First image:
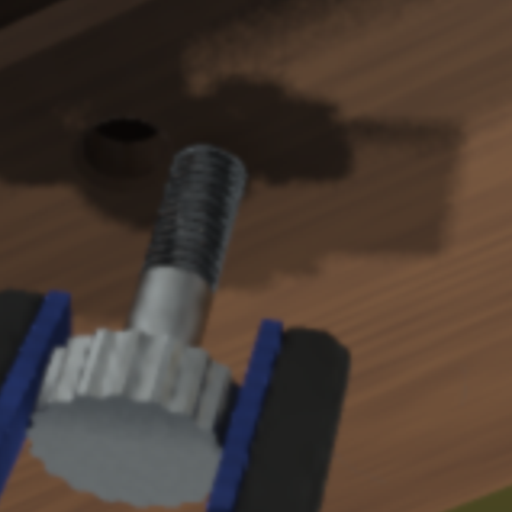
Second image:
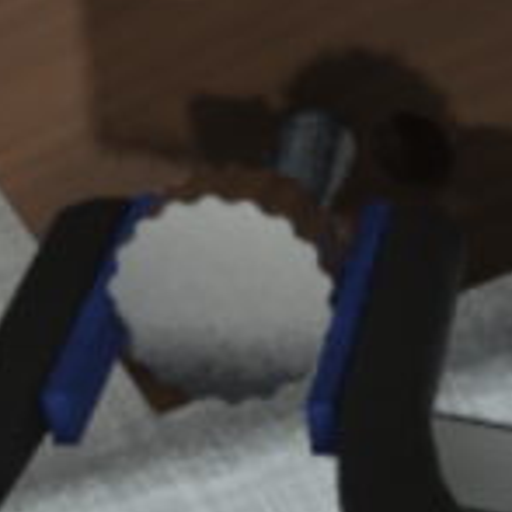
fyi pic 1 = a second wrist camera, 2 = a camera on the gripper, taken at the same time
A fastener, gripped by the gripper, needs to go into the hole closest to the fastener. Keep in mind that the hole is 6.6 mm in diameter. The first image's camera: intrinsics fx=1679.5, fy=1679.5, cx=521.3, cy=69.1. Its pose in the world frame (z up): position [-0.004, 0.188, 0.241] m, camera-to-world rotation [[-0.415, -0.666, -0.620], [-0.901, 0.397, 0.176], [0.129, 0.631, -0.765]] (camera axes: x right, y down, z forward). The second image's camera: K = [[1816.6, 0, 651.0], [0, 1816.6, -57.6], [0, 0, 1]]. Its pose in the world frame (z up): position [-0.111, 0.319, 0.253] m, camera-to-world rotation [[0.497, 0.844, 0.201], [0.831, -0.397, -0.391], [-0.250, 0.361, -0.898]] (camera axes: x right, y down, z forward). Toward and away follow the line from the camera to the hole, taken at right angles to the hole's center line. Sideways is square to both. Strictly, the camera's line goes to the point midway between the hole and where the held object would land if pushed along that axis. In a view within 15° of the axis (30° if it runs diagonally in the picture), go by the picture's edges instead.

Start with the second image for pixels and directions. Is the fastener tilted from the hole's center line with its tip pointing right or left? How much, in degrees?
left, 5 degrees
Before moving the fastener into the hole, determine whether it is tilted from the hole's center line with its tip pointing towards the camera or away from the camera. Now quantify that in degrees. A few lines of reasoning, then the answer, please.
If it were straight, the fastener would be seen about 37° from end-on
It's seen about 25° from end-on
Its rear end leans 37 - 25 = 12° towards the camera, so its tip points away from the camera
Final answer: away, 12 degrees
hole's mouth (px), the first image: (124, 155)
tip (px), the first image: (210, 167)
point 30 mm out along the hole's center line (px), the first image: (100, 457)
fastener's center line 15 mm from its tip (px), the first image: (167, 318)
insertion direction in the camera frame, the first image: [-0.13, -0.63, 0.76]
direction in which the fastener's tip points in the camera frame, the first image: [0.08, -0.70, 0.71]
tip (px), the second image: (318, 145)
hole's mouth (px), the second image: (407, 154)
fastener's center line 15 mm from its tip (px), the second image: (268, 226)
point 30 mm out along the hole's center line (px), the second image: (227, 379)
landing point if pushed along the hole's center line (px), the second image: (324, 138)
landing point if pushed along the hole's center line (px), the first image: (211, 158)
